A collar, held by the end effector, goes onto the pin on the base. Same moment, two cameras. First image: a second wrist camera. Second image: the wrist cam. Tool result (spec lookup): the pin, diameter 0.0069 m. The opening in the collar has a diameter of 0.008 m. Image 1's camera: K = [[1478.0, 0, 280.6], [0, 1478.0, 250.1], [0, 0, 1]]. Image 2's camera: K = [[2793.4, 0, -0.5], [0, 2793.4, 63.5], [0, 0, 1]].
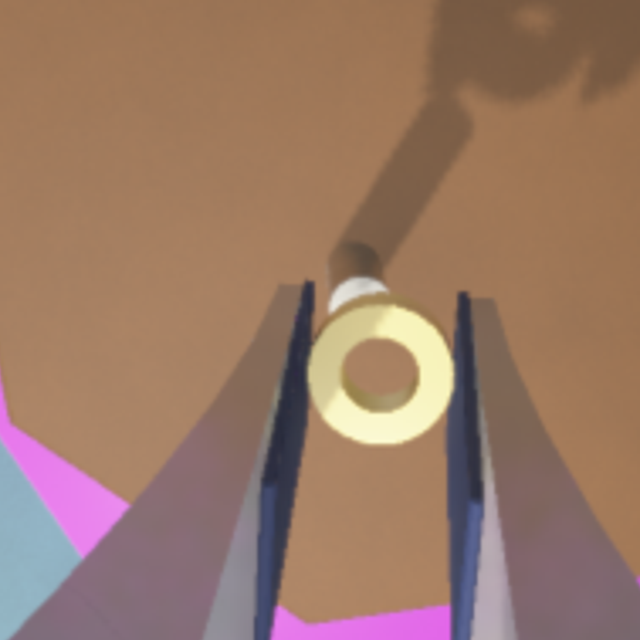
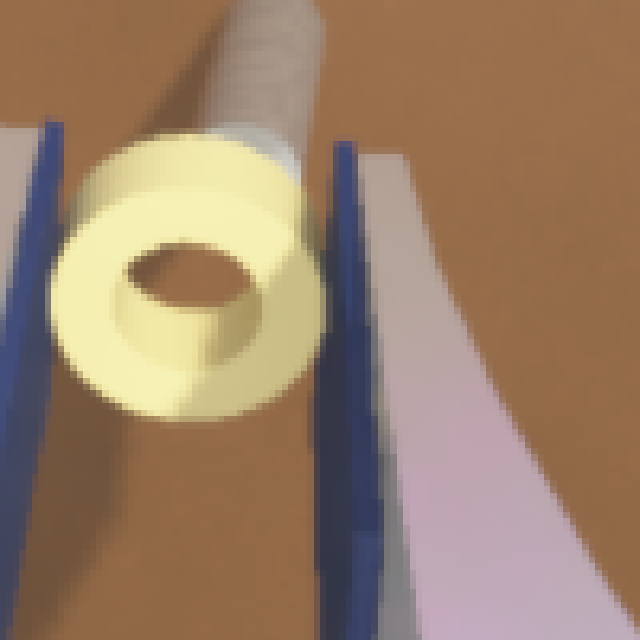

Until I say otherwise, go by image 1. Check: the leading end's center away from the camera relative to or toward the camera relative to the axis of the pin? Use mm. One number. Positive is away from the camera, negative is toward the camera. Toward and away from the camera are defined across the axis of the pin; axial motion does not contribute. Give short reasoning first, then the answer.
Image 1: leading end at (381, 358), pin at (361, 307)
Image 2: leading end at (191, 248), pin at (241, 175)
Let g be the gap along the axis, d the offset away from image 1's camera, and s the offset to the right in image 1
s ≈ 0.9 mm
In image 1 it looks 5.5 mm out along the axis: 0.26 g + 0.97 d - 0.01 s = 5.5
In image 2 it looks 4.4 mm out along the axis: 0.49 g - 0.8 d + 0.33 s = 4.4
Solving: g = 12.3 mm, d = 2.4 mm
So: 2.4
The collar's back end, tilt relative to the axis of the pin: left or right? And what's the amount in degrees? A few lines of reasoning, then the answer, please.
Leading end at (381, 358)
10 mm back along its center line: (379, 388)
If it were straight, that would be at (388, 388)
The difference has a component of 8.6 px left
At about 10.42 px/mm, that's 8.6 / 10.42 = 0.8 mm
Its back end leans asin(0.8 / 10) = 5° that way, so its leading end points right
So: left, 5 degrees
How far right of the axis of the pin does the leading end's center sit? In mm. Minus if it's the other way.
0.9
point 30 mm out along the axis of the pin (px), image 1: (378, 392)
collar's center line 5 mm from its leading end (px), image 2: (187, 297)
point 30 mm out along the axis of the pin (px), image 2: (176, 471)
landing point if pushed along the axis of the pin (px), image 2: (217, 141)
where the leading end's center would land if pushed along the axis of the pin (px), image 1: (374, 326)
